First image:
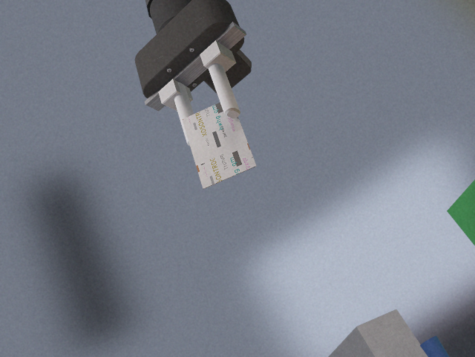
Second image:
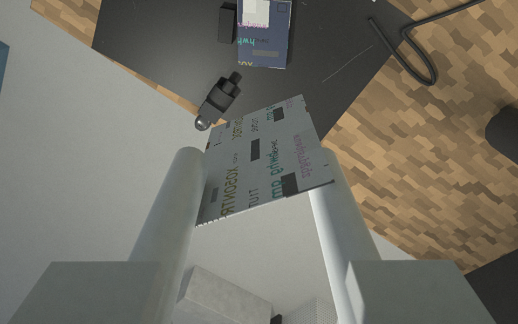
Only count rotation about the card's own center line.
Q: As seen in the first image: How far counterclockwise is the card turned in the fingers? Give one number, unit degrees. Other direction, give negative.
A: -22
